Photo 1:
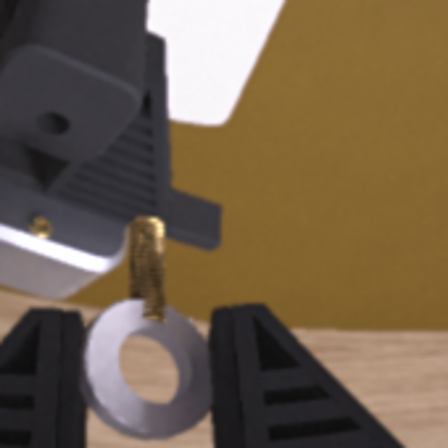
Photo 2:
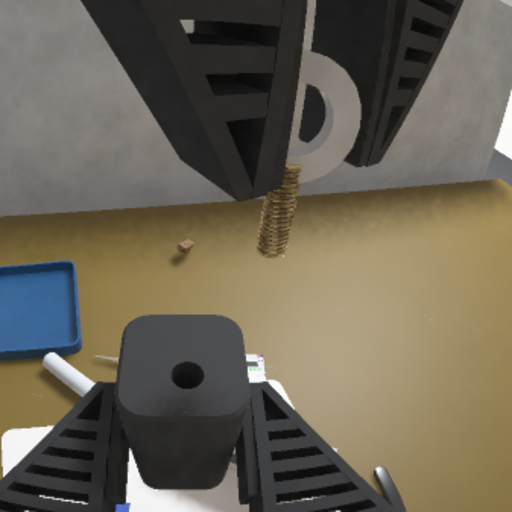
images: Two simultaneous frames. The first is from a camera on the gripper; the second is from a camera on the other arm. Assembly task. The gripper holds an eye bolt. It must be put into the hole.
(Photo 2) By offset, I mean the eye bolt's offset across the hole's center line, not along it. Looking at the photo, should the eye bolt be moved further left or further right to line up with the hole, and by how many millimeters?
Further left, 11.0 mm
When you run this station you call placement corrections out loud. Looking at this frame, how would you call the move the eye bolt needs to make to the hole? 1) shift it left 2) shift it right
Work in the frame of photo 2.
1
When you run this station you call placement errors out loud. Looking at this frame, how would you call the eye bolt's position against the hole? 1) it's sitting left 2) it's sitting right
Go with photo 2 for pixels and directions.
2
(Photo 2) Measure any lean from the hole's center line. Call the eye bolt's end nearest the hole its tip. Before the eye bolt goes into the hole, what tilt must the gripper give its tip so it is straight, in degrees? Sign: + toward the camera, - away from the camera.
-4°
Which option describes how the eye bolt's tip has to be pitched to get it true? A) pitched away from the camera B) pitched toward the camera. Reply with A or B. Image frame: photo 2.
A
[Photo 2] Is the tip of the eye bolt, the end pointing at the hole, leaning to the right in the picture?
No
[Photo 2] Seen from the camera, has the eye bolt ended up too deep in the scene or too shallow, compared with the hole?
Too deep
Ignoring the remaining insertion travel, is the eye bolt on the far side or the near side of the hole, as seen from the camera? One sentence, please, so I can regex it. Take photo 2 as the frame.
It is on the far side.
